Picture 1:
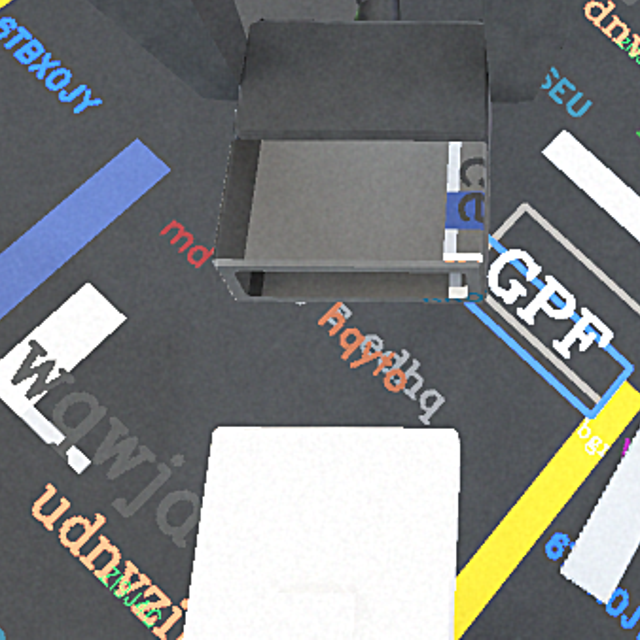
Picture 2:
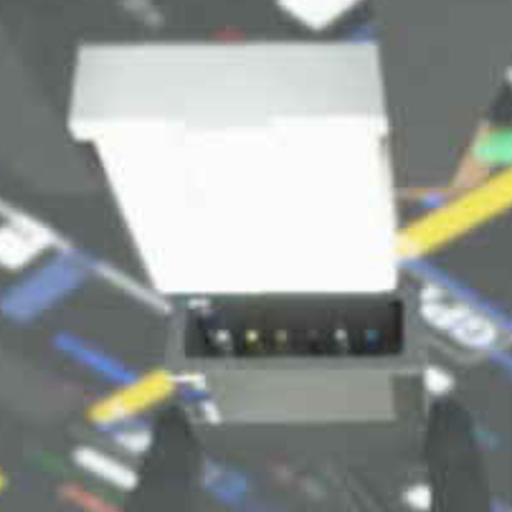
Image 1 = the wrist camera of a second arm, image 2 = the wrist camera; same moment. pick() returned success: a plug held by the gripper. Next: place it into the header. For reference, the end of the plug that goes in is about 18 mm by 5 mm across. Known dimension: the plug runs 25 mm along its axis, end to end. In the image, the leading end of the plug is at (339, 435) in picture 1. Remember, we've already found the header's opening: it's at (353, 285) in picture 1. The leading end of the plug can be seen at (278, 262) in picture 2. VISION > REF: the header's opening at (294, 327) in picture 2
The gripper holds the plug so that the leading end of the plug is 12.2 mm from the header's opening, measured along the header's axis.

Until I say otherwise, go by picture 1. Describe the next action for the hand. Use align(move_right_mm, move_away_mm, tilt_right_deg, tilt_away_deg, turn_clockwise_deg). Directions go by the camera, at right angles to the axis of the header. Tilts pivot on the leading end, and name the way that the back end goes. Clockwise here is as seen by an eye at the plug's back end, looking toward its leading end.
align(0.0, 0.0, 0, 0, 0)
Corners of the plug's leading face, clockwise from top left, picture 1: (212, 425), (457, 427), (460, 445), (228, 443)
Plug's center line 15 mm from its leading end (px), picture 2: (252, 164)
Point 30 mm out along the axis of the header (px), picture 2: (247, 143)
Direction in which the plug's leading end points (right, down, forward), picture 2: [0.01, 0.47, 0.88]
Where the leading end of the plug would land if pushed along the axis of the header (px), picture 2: (294, 327)
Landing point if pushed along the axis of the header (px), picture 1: (353, 285)
